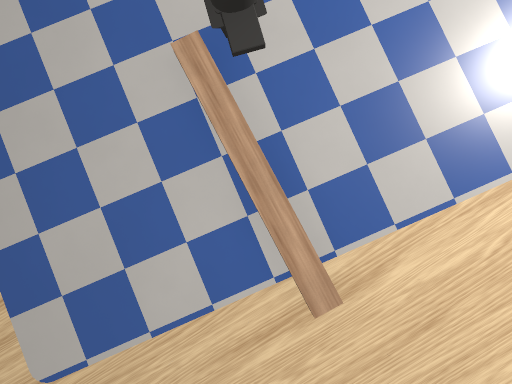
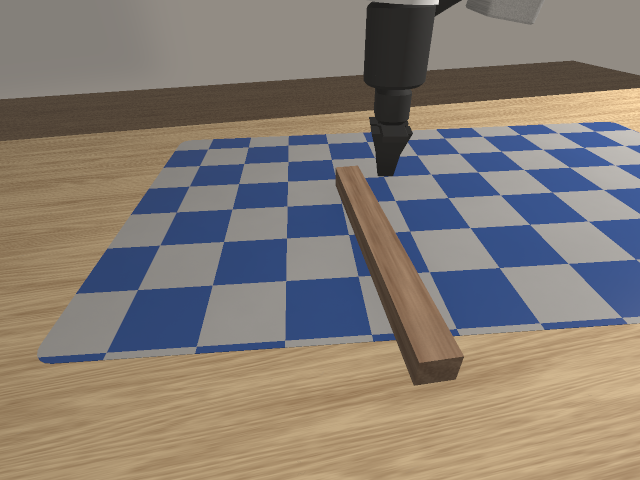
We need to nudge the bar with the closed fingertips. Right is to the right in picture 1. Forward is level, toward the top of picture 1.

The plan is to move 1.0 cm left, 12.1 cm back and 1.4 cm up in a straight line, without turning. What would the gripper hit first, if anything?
The bar
